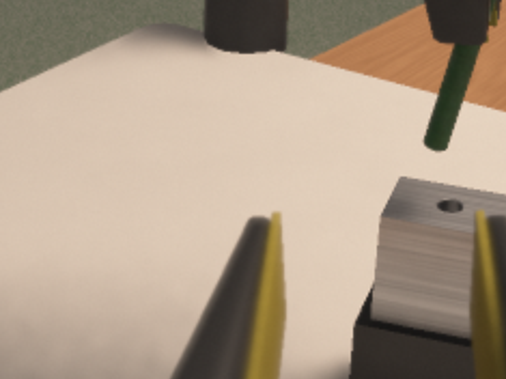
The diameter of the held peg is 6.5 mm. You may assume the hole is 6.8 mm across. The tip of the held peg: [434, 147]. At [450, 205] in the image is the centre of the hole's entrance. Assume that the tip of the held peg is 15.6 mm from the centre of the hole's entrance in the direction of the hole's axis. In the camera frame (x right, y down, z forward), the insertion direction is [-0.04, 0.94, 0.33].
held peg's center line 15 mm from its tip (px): [452, 93]
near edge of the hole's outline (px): [449, 212]
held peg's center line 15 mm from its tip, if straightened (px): [440, 93]
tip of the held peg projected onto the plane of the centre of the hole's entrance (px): [428, 200]
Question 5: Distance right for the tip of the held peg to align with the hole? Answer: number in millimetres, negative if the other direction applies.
6
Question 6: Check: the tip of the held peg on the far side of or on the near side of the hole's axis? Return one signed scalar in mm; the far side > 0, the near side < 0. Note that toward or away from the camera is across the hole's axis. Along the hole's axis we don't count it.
1
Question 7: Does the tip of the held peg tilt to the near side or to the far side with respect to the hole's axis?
near side
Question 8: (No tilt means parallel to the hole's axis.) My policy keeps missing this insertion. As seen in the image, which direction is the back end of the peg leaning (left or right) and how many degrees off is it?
Right, 11 degrees
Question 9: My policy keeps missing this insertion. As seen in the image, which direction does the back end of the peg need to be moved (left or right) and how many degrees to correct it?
Left, 11 degrees
